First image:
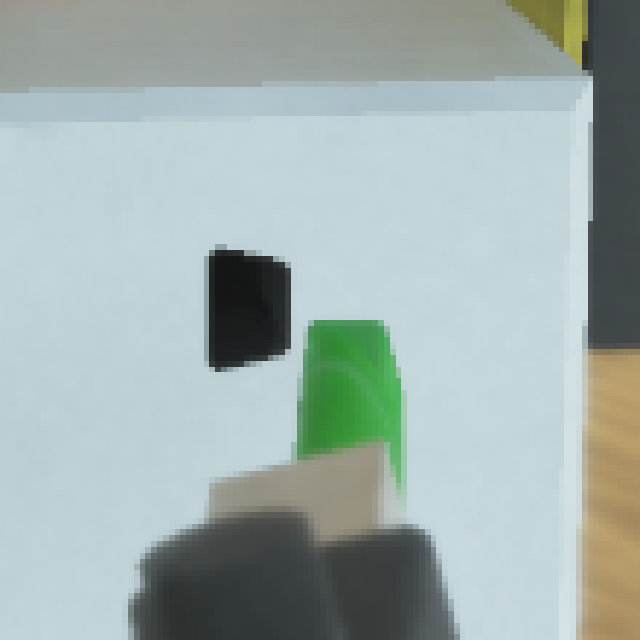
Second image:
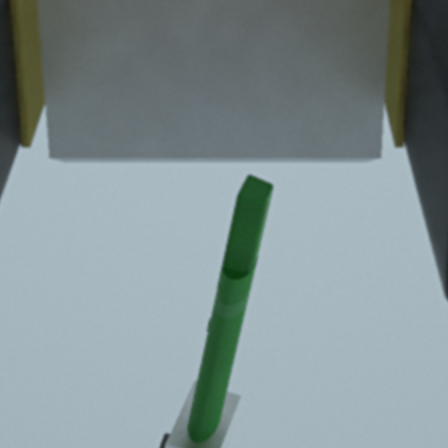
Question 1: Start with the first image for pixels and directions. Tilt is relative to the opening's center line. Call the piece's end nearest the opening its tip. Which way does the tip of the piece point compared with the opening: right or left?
Right
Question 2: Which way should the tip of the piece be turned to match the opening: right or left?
Left
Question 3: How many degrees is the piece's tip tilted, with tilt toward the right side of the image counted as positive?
11°
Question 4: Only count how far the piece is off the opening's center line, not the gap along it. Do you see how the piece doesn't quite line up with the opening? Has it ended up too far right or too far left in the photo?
It's ended up too far right.
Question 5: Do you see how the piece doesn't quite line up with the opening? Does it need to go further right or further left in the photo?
It needs to go further left.
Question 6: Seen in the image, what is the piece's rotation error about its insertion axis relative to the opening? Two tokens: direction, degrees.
anticlockwise 15
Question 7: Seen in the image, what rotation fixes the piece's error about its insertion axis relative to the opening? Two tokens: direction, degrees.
clockwise 15
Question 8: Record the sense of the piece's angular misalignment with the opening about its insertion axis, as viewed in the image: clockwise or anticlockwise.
anticlockwise
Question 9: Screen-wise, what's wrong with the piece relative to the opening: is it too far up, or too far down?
It's too far down on the screen.
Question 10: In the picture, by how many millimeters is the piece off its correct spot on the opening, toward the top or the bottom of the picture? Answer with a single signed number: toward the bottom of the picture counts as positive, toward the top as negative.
+1 mm
